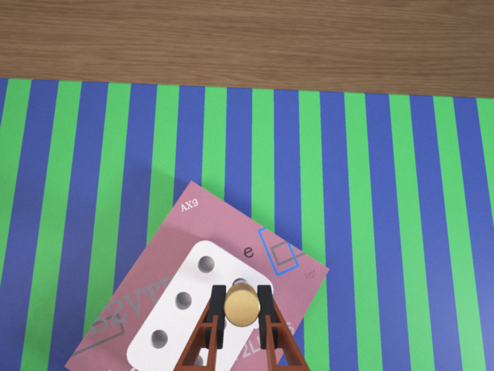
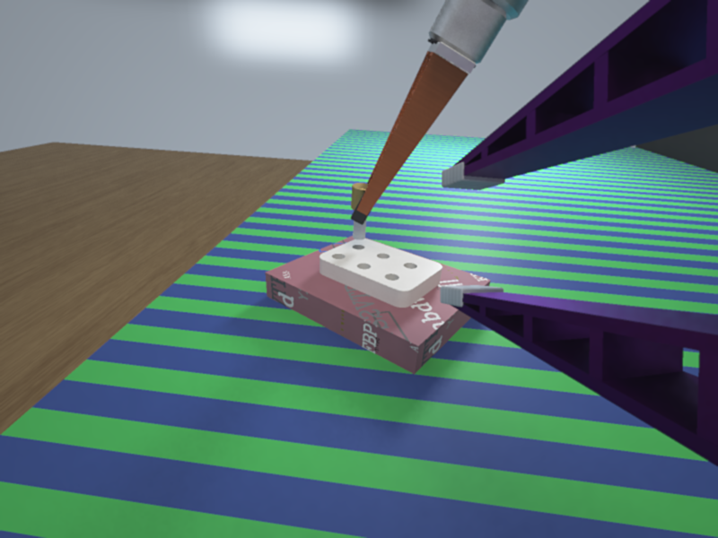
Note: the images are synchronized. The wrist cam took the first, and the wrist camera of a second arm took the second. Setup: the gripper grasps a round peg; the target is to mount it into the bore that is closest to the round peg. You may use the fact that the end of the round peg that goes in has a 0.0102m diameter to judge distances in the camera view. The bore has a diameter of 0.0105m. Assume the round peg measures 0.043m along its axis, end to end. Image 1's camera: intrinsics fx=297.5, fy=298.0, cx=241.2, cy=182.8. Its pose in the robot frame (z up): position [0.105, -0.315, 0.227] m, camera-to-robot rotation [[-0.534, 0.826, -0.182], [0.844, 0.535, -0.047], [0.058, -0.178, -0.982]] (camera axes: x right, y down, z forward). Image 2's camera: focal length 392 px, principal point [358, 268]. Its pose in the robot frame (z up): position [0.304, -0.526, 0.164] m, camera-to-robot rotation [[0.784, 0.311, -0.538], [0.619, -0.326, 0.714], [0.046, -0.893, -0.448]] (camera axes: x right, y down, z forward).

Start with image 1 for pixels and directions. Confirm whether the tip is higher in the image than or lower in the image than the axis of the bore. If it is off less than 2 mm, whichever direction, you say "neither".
neither

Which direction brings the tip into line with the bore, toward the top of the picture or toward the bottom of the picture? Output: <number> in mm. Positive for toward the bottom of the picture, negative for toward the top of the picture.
0.0

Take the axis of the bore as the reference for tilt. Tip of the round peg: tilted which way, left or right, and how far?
3° to the right

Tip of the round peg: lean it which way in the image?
Left

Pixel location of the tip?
[241, 289]

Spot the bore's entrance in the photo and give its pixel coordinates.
[240, 286]

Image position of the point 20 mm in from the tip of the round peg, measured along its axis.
[241, 296]

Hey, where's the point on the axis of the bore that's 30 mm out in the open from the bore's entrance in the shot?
[243, 296]

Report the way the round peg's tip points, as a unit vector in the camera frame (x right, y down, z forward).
[-0.01, 0.16, 0.99]

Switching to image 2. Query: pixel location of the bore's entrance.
[358, 247]

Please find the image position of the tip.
[358, 237]

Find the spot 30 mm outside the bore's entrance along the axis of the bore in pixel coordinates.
[360, 212]

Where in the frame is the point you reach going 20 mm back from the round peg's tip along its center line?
[360, 214]

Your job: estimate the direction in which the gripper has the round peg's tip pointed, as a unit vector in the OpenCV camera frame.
[-0.06, 0.87, 0.49]

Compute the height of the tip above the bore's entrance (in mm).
8.6 mm

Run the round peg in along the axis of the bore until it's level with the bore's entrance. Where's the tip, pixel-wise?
[358, 247]

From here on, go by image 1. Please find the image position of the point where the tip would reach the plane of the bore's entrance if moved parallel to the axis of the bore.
[240, 286]
